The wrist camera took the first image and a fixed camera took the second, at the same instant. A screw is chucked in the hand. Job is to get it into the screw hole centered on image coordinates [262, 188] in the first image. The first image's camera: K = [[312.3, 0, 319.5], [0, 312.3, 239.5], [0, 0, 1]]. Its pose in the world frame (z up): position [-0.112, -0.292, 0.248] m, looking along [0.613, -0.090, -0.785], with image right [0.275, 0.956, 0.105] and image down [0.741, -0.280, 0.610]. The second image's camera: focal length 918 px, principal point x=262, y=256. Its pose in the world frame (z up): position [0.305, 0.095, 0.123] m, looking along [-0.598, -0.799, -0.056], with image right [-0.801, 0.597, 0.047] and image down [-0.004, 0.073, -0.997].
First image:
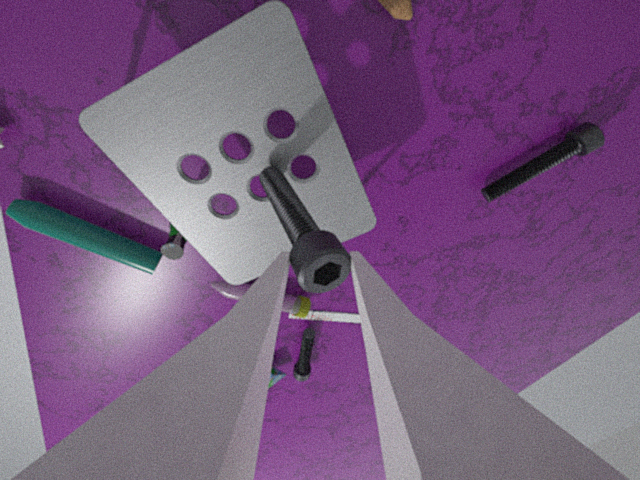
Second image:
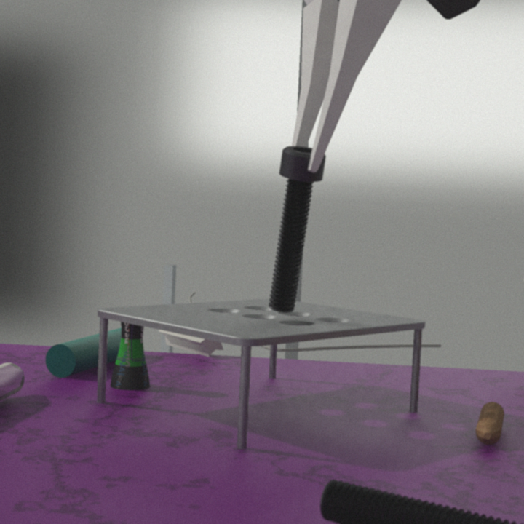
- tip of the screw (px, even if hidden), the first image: x=271, y=176
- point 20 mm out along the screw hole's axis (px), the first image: x=261, y=203
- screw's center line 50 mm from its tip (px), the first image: x=294, y=217
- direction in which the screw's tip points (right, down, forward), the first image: [-0.36, -0.58, 0.73]
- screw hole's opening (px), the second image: x=259, y=316
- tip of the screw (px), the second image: x=281, y=308
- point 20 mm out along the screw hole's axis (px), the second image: x=261, y=283
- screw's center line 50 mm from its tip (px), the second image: x=293, y=227
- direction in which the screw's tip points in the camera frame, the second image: [-0.13, 0.94, 0.30]
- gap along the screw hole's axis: 6 mm
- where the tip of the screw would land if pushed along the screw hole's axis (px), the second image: x=280, y=318
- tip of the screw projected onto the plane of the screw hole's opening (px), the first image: x=271, y=172

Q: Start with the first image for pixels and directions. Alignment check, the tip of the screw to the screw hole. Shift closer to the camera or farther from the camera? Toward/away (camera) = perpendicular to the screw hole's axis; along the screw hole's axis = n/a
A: farther

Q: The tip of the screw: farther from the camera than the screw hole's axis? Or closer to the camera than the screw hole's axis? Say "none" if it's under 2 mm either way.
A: closer

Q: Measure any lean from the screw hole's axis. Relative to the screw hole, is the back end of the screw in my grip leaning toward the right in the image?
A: Yes

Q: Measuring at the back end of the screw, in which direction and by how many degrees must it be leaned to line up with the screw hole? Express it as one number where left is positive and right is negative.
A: +15°

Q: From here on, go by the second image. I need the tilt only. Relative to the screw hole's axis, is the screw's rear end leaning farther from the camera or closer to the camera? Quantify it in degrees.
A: closer, 15°

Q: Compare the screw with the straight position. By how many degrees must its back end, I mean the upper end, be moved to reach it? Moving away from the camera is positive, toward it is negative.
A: +15°
